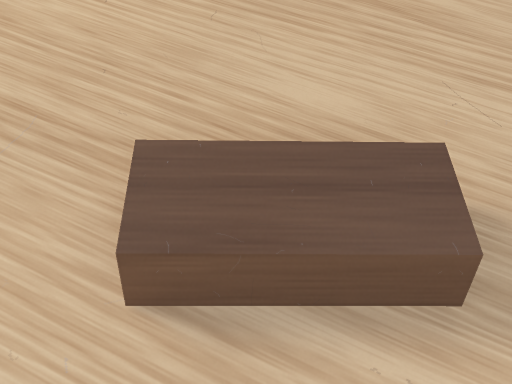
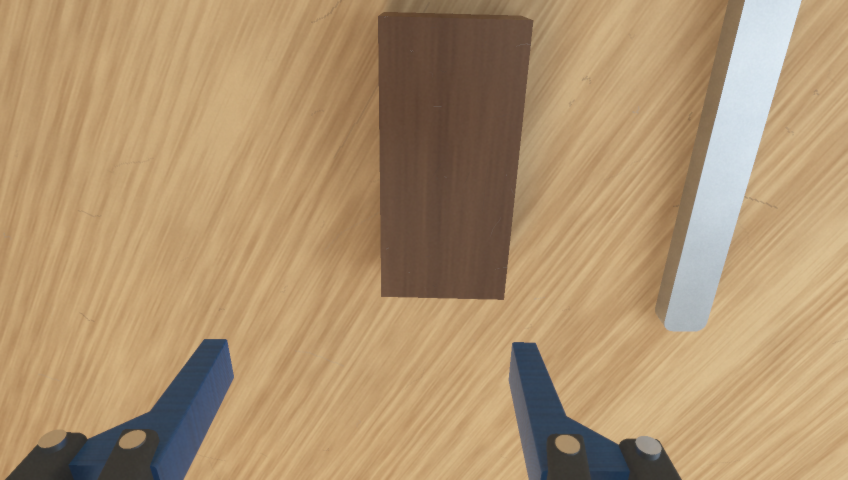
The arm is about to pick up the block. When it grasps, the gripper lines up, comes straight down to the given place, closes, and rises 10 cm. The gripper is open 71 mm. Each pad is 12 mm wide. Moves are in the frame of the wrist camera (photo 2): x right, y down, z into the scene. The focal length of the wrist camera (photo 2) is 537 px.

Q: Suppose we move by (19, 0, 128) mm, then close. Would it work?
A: No.

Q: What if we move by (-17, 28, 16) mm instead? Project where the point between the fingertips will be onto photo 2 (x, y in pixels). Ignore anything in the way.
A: (314, 447)

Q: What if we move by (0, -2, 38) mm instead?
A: (382, 327)

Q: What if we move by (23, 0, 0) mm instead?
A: (460, 360)

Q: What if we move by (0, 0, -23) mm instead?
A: (359, 385)
